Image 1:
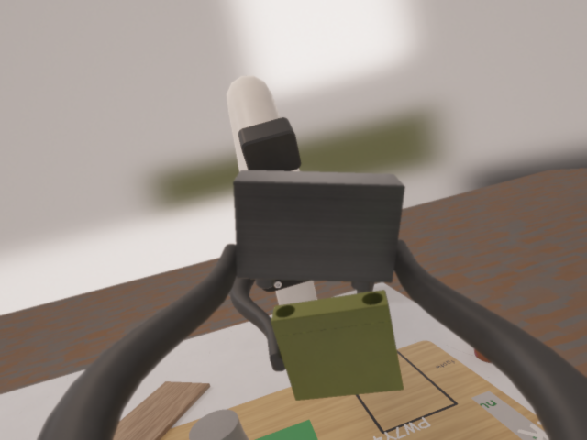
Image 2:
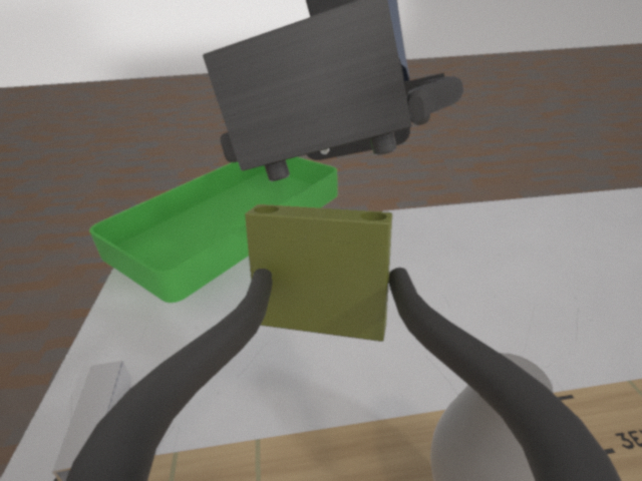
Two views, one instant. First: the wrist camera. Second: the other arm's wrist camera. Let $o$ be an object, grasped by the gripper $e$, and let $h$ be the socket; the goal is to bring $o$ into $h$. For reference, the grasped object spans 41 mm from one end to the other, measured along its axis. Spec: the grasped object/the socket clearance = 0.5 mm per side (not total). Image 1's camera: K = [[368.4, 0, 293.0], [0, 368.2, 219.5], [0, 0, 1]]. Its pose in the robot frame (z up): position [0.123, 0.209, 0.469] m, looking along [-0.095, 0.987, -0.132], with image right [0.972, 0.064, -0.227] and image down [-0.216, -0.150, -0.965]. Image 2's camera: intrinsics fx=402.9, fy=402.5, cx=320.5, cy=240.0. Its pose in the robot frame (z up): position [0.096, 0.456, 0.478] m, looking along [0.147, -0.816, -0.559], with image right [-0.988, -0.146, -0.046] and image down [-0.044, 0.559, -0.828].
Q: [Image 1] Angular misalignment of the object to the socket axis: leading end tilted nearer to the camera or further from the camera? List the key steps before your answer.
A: If it were straight, the object would be seen about 60° from end-on
It's seen about 59° from end-on
Its tail end leans 60 - 59 = 1° nearer to the camera, so its leading end points further from the camera
=> further
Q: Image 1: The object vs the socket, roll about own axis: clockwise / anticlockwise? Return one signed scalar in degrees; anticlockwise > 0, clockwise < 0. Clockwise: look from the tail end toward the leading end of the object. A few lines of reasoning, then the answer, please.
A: Across its leading end, its midline runs from x=255, y=283 to x=370, y=287
Matched to the socket, that would run from x=256, y=281 to x=370, y=289
So it's rolled about 4° anticlockwise
=> 4
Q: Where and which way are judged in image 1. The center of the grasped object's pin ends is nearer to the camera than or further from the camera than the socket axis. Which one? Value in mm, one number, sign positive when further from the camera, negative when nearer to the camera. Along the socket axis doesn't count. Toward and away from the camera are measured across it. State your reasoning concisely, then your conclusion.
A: Image 1: leading end at x=313, y=285, socket at x=328, y=305
Image 2: leading end at x=330, y=166, socket at x=318, y=212
Let g be the gap along the axis, d the offset away from image 1's camera, and s the offset to the right in image 1
s ≈ -3.7 mm
In image 1 it looks 8.0 mm out along the axis: 0.83 g + 0.55 d + 0.01 s = 8.0
In image 2 it looks 14.6 mm out along the axis: 0.95 g - 0.31 d + 0.03 s = 14.6
Solving: g = 13.6 mm, d = -5.9 mm
=> -5.9
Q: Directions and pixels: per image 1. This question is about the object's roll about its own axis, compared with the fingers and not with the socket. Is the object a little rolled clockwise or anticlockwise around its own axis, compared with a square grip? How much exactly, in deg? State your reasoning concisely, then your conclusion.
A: Across its leading end, its midline runs from x=255, y=283 to x=370, y=287
Square in the fingers, that would run from x=255, y=283 to x=370, y=287
So it's rolled about 0°
=> 0 deg
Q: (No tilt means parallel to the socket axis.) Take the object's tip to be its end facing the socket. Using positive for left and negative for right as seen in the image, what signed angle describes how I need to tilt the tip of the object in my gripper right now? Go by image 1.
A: -15°
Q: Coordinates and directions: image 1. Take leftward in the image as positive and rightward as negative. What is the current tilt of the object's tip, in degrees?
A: 15°
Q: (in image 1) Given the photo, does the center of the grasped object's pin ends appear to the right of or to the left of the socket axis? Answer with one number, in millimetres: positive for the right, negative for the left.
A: -3.7
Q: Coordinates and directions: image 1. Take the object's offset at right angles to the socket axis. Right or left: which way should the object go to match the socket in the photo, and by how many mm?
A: Right, 3.7 mm
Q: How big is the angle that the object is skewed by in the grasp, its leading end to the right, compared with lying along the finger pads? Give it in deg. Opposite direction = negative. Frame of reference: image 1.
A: -3
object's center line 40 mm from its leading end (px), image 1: x=318, y=179
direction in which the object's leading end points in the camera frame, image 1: [-0.02, 0.93, 0.37]
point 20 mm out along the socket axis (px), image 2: x=317, y=148
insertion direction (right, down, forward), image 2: [0.01, 0.93, 0.37]
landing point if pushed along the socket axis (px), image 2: x=331, y=207
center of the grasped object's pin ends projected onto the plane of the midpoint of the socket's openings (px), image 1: x=320, y=316
